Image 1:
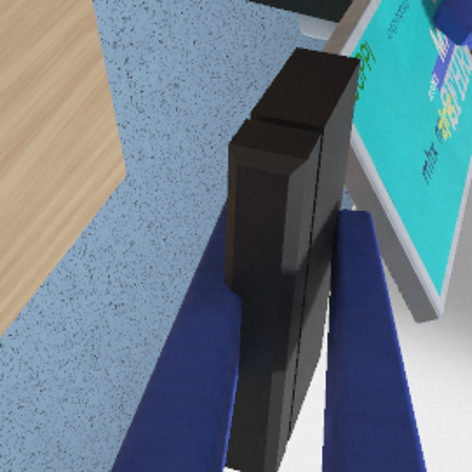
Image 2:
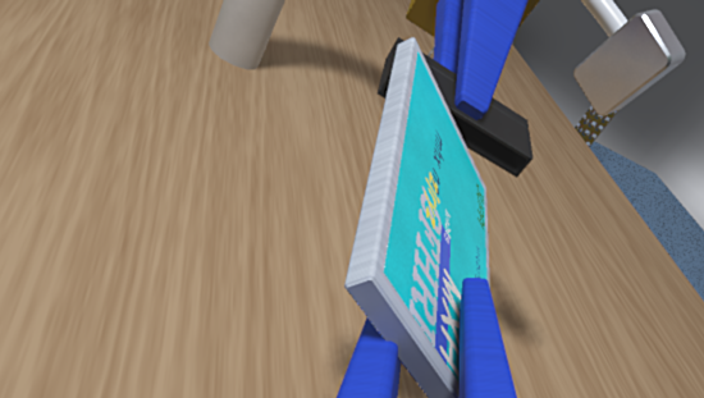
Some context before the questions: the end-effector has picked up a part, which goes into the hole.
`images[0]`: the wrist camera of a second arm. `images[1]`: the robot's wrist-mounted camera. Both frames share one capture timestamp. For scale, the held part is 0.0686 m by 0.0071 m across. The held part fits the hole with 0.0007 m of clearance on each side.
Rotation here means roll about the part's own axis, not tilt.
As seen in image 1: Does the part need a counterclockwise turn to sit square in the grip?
yes
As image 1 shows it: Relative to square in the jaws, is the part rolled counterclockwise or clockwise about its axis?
clockwise
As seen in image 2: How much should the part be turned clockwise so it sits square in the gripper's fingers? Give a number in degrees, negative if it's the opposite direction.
28
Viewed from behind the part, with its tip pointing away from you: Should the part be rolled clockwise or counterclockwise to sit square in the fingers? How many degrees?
28° clockwise
